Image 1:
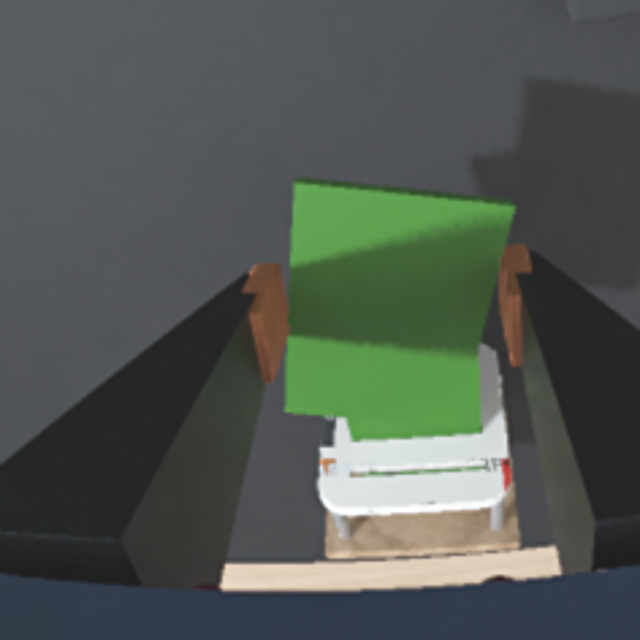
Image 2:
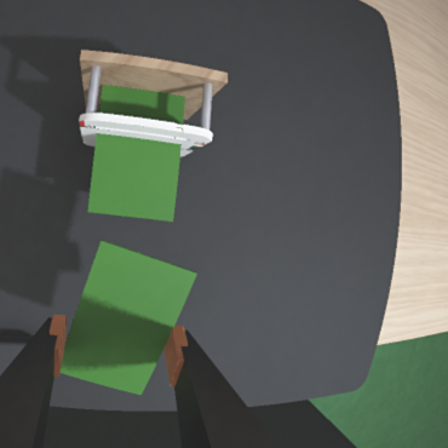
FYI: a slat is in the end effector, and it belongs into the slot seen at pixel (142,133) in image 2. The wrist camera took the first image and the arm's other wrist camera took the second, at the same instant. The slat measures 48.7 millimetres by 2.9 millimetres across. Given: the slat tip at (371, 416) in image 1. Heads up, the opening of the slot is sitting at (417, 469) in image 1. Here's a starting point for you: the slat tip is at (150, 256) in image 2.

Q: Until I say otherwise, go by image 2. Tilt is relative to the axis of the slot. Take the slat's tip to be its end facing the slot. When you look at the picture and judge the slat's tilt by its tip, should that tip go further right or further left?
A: The tip should go further left.
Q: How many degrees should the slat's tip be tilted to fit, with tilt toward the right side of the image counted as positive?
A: -13°
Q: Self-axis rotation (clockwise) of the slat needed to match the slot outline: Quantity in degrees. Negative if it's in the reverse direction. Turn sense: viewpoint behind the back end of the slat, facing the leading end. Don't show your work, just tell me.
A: 0
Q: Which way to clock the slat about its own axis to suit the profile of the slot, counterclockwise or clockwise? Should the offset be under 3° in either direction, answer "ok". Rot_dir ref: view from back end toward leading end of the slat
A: ok
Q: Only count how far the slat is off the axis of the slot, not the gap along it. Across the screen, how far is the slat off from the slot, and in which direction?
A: 10.5 mm to the right
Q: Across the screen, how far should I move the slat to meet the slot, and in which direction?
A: 10.5 mm to the left
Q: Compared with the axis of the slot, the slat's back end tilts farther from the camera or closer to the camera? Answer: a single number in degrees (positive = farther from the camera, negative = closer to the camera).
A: +4
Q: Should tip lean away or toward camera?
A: away
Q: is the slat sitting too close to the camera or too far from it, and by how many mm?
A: too close to the camera, 17.9 mm
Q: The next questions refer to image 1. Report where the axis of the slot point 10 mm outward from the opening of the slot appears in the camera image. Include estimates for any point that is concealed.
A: (414, 454)
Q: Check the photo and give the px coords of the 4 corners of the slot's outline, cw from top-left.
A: (349, 468), (485, 460), (486, 469), (349, 477)
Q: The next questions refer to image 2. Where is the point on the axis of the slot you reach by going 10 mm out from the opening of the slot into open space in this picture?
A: (141, 151)
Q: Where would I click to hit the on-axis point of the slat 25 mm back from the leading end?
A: (131, 303)
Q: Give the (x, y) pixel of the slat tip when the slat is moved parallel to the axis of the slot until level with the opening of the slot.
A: (164, 127)
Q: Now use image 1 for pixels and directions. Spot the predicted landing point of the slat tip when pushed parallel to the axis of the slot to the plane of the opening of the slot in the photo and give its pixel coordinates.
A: (395, 517)
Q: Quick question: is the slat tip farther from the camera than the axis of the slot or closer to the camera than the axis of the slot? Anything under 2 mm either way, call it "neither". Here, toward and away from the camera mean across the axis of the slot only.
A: Closer
